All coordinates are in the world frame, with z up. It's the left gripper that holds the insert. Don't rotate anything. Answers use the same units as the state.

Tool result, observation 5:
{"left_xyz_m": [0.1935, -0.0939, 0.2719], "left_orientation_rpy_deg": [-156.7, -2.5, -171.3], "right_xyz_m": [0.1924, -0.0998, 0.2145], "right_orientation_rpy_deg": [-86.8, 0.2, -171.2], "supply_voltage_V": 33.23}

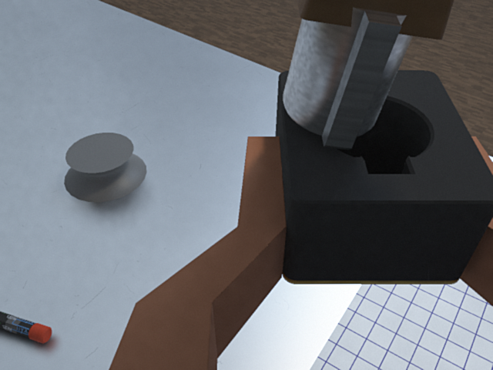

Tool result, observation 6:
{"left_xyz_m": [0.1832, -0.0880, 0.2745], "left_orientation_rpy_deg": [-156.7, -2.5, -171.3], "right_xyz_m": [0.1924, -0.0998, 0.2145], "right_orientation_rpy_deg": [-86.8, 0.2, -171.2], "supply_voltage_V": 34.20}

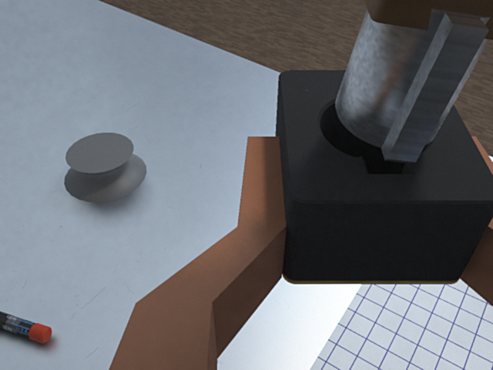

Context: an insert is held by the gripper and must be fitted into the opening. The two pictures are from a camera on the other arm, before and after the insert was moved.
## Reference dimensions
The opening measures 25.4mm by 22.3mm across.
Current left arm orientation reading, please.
[-156.7, -2.5, -171.3]
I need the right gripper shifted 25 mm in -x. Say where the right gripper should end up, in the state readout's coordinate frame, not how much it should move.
[0.1674, -0.0998, 0.2145]
